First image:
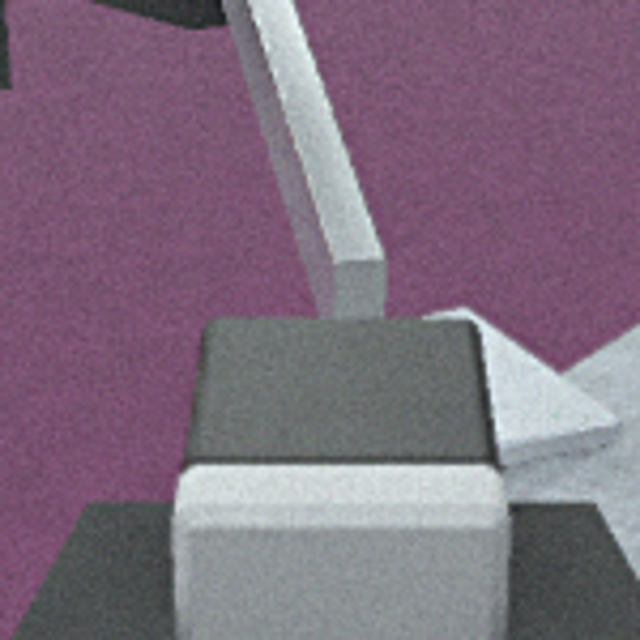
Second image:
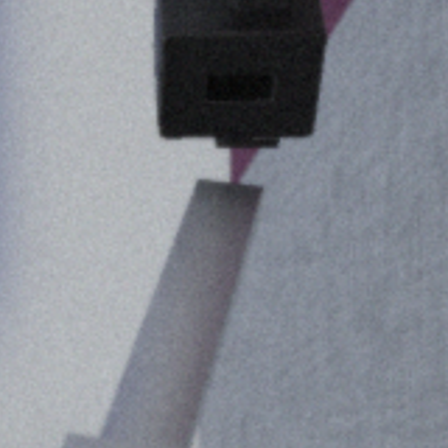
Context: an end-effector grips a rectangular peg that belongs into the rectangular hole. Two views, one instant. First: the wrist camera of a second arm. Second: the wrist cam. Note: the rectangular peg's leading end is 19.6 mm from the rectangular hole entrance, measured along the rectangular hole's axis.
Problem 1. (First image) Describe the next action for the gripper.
Tilt the rectangular peg's tail end 11 degrees right and 14 degrees to the far side, pivoting on its tip. Shift the rectangular peg 0.001 m left and 0.003 m to the far side. Then guide it straight in.
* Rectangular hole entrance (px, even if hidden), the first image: (341, 477)
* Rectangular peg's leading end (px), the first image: (359, 310)
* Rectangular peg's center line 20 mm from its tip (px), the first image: (306, 152)
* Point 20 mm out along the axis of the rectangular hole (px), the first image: (341, 344)
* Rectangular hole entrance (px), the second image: (240, 88)
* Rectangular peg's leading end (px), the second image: (229, 195)
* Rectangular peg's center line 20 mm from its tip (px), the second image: (200, 281)
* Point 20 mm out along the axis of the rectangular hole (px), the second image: (252, 189)
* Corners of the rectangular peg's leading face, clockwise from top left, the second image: (197, 178), (265, 186), (262, 212), (195, 204)
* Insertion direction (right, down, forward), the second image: [0.00, -0.79, 0.61]
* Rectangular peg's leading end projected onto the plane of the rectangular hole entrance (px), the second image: (219, 96)
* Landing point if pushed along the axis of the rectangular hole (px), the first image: (361, 438)
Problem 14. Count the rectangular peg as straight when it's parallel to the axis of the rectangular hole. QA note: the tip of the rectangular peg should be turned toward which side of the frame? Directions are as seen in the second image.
Left
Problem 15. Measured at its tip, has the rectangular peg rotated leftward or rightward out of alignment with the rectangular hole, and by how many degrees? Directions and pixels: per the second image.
Rightward, 12°
